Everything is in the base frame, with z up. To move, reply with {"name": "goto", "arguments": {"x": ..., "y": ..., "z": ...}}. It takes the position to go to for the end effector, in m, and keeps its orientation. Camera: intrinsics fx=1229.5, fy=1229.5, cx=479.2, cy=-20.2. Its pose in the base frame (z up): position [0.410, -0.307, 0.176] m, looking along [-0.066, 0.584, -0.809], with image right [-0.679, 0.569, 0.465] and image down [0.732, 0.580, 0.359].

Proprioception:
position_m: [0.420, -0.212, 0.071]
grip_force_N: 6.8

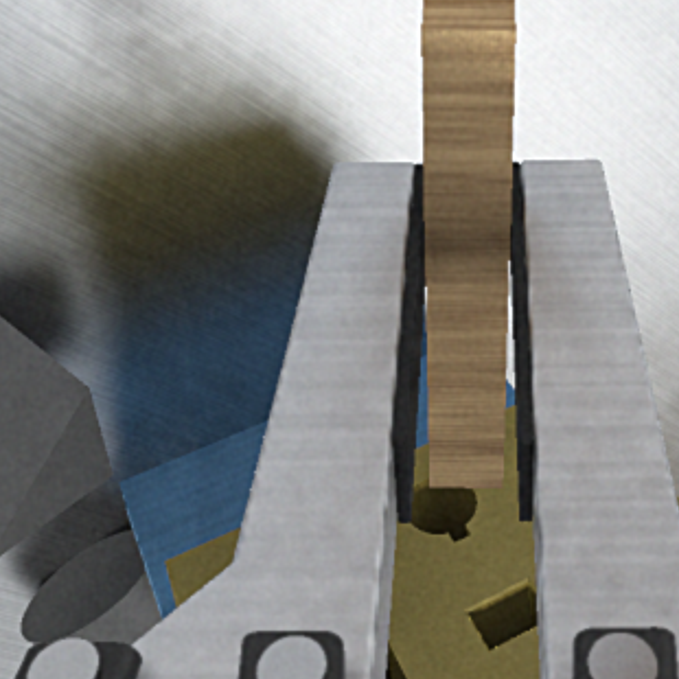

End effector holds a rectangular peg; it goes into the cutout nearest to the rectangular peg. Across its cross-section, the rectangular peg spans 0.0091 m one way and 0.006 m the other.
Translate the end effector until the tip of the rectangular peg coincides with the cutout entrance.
{"name": "goto", "arguments": {"x": 0.432, "y": -0.190, "z": 0.075}}
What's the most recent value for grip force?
6.8 N
